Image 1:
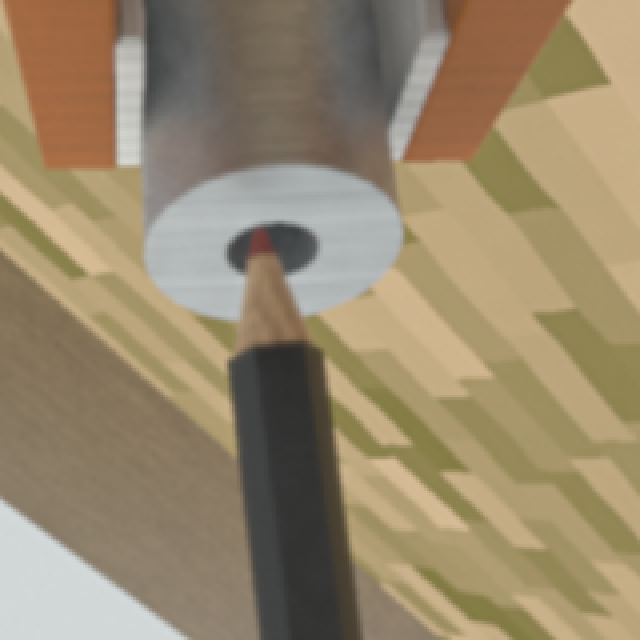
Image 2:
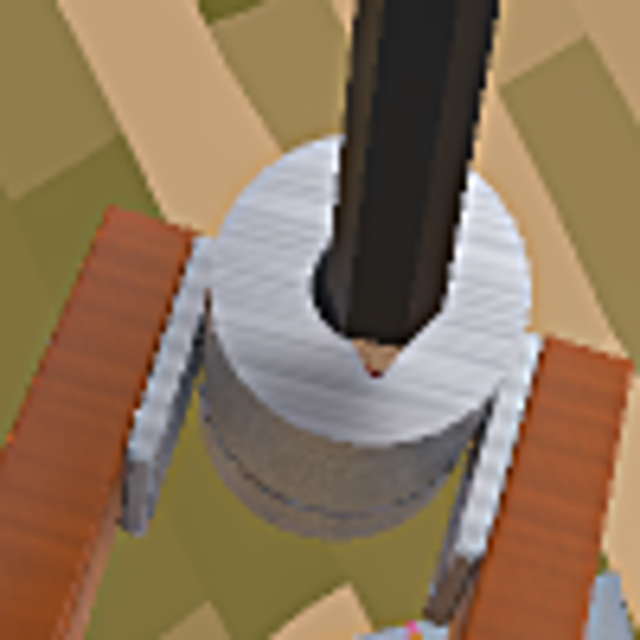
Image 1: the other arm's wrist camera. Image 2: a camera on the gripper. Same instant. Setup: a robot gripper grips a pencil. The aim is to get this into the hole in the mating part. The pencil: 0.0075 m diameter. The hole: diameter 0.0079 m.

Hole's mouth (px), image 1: (272,251)
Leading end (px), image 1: (258,229)
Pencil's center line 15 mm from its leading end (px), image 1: (282,413)
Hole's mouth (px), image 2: (370,287)
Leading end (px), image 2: (374,372)
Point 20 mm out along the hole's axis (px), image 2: (396,201)
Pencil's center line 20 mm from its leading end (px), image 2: (396,220)
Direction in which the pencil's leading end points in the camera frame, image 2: [-0.03, 0.42, 0.91]
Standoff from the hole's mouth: 2.3 mm
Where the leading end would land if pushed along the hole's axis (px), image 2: (371,380)
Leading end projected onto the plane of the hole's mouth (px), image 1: (256,204)
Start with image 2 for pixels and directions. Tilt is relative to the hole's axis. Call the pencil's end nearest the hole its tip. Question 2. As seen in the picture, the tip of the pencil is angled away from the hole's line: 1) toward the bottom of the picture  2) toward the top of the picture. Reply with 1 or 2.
1
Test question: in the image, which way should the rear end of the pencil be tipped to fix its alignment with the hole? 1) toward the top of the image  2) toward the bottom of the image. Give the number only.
2
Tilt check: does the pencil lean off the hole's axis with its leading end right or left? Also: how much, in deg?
0.7° right
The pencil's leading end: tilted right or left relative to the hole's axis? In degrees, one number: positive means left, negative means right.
-0.7
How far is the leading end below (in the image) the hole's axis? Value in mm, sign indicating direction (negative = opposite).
6.4
